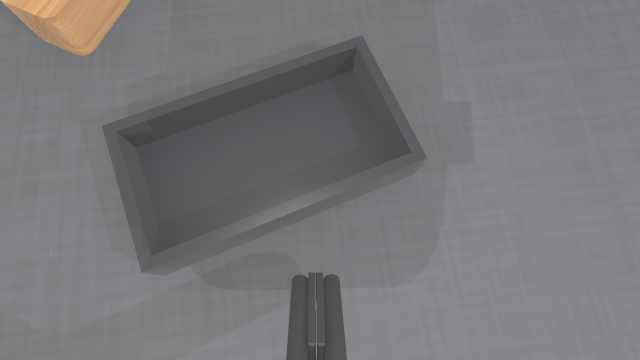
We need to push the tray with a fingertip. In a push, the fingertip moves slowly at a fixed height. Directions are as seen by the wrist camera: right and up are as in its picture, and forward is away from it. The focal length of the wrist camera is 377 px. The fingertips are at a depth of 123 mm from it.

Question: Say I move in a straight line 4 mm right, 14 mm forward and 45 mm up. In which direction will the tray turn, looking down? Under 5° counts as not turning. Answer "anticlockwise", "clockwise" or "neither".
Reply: anticlockwise

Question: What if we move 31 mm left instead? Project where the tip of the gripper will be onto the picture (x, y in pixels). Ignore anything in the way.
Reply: (219, 287)

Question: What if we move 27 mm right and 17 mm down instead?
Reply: (399, 339)

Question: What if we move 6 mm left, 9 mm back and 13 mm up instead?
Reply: (295, 251)
